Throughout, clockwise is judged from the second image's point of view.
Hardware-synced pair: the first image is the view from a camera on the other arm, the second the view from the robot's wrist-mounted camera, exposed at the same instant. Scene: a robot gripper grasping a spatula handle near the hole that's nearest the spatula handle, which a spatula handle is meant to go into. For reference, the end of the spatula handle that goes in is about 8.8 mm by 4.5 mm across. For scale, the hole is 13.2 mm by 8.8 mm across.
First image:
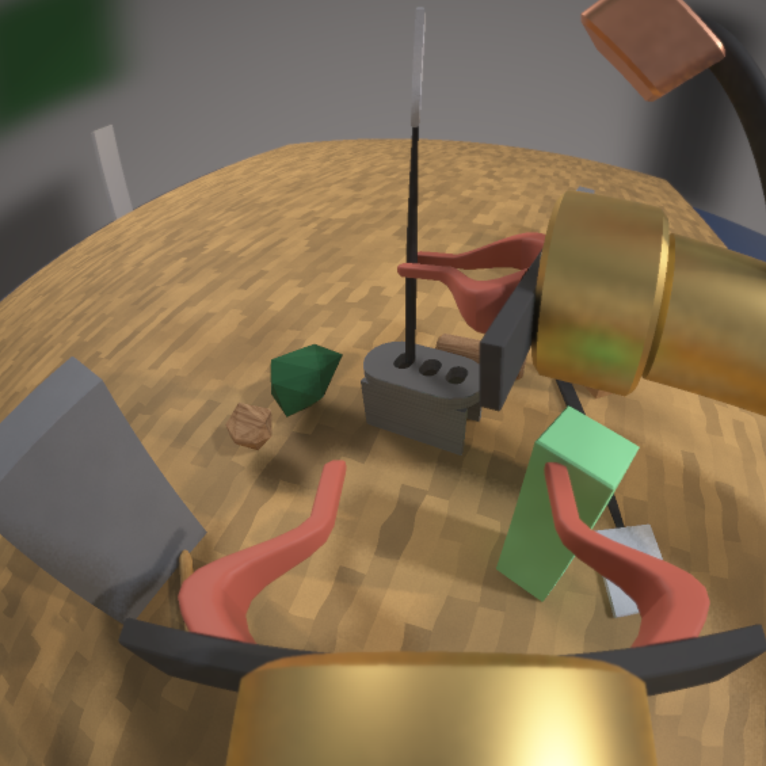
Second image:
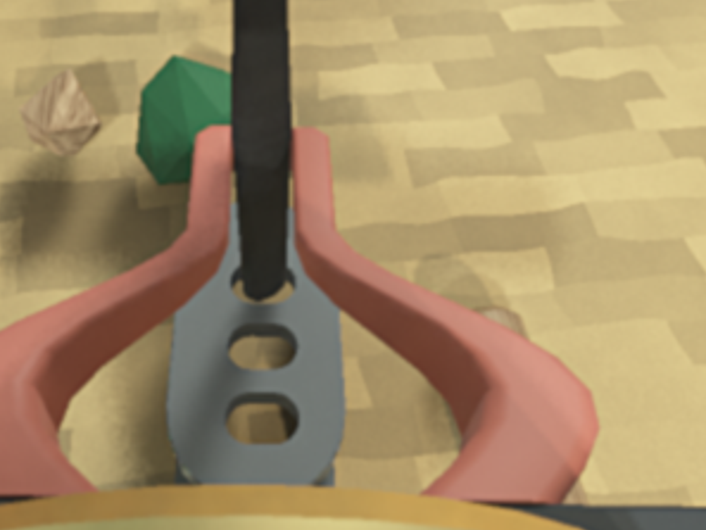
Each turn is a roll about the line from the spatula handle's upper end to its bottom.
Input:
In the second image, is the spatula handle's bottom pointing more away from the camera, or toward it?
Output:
away
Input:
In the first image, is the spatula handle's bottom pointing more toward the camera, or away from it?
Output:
away
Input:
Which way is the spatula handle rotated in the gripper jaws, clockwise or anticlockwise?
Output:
anticlockwise
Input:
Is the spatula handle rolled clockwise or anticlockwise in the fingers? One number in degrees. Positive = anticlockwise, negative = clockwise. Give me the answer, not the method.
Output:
25.2
